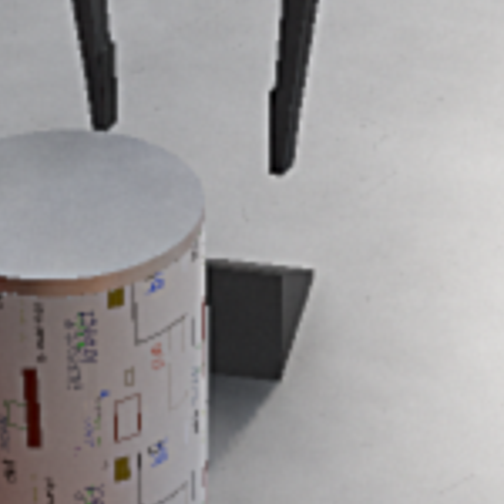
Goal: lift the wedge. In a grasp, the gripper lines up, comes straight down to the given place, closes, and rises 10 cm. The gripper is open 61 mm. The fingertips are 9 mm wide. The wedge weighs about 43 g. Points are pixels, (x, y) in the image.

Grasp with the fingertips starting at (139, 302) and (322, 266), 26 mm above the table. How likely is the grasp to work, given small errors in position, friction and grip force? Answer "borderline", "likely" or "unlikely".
borderline
